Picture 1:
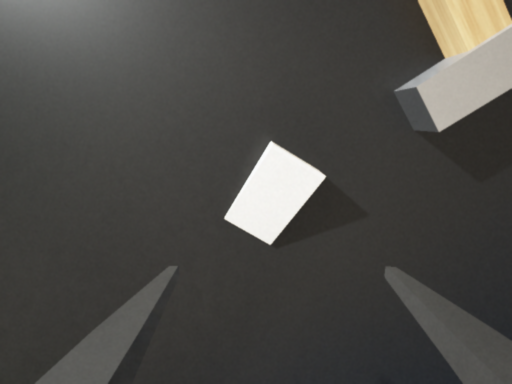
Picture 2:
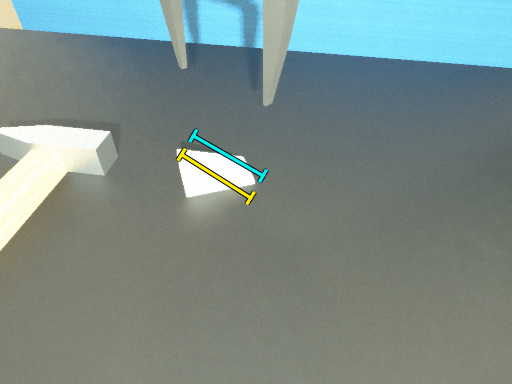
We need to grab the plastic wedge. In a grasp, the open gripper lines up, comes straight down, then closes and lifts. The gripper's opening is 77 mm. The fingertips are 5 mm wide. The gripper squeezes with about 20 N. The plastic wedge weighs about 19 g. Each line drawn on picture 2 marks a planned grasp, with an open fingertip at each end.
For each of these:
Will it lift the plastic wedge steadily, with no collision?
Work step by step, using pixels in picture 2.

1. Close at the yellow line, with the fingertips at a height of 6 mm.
Open fingertips: [181, 154] and [250, 197]
Way in: clear.
The fingers overlap it by 12 mm from their tips.
Width at the pads: 38 mm
Once gripped, the pads press on it about 25° from head-on.
Weight: about 19 g
Center of mass: [207, 171], 2 mm horizontally from the middle of where it's gripped
The pads can hold that.
Answer: Yes.
